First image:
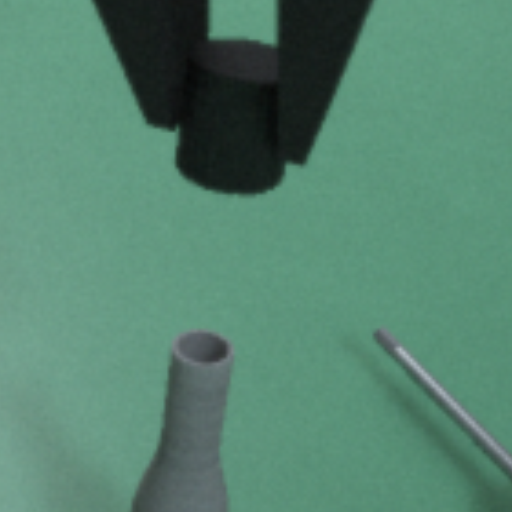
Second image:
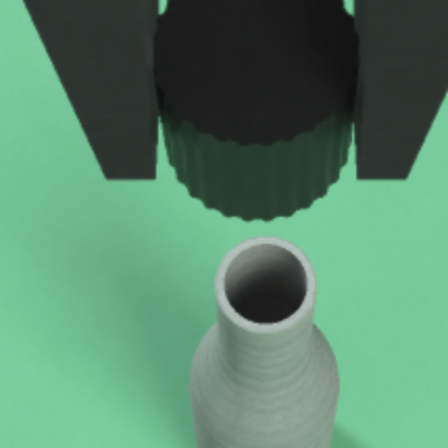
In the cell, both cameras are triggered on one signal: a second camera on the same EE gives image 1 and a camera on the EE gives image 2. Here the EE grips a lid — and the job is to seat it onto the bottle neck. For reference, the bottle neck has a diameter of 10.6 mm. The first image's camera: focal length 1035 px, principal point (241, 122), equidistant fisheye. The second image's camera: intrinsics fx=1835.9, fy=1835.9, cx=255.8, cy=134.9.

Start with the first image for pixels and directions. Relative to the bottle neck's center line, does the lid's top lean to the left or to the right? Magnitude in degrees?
Right, 0.7 degrees
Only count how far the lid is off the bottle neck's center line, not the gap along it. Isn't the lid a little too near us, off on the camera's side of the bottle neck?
Yes
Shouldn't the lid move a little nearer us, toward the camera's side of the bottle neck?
No
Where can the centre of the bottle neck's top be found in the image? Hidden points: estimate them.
(203, 347)
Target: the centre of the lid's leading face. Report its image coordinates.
(229, 168)
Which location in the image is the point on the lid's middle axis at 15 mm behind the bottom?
(243, 74)
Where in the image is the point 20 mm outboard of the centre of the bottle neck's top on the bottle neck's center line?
(217, 246)
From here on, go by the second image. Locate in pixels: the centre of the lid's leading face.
(257, 133)
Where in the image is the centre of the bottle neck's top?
(265, 283)
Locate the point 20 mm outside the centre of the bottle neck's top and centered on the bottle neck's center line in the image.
(266, 219)
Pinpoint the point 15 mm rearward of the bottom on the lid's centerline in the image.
(255, 62)
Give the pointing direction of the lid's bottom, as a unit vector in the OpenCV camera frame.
[0.01, 0.37, 0.93]
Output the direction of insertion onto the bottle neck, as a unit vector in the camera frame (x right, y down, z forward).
[0.00, 0.37, 0.93]
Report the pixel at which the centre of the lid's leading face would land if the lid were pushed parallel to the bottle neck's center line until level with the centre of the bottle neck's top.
(257, 259)
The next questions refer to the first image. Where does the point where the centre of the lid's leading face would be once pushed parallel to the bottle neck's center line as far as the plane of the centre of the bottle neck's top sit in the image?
(202, 357)
